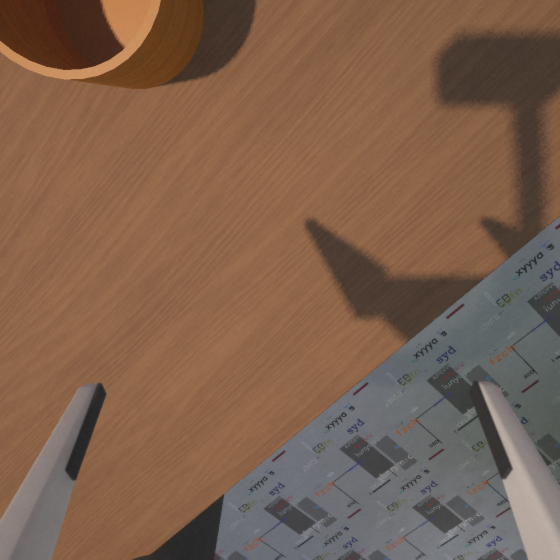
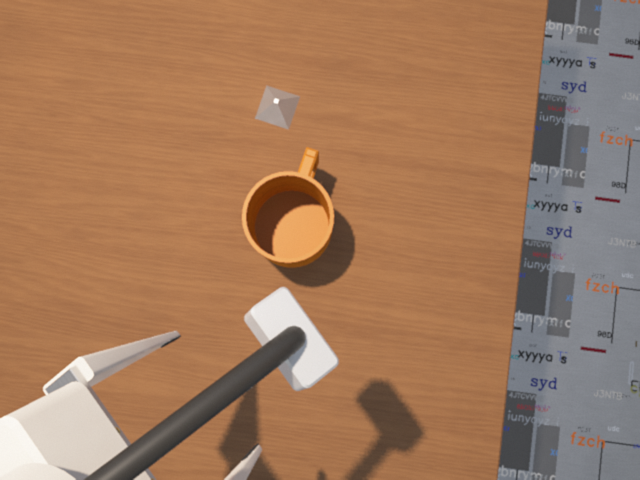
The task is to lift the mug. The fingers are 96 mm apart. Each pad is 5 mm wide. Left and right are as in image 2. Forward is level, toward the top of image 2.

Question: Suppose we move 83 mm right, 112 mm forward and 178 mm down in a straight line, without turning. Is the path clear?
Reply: No.
